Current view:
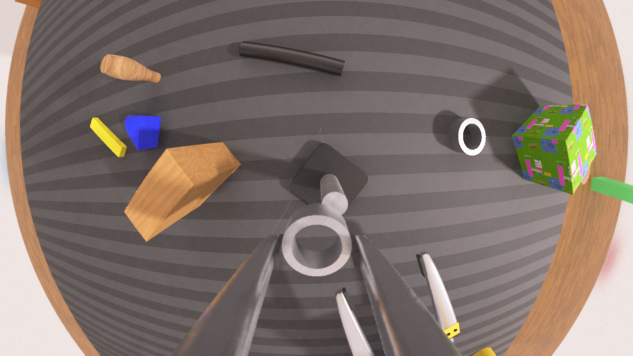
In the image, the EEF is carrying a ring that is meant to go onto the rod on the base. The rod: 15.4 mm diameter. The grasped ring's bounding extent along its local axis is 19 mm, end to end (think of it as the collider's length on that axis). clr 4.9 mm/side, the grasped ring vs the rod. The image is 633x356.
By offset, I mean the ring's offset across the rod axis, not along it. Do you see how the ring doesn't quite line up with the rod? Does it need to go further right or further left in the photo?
It needs to go further right.

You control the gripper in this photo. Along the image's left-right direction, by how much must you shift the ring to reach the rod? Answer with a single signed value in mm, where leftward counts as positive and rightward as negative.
-12.1 mm

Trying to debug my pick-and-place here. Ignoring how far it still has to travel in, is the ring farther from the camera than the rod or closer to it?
Farther
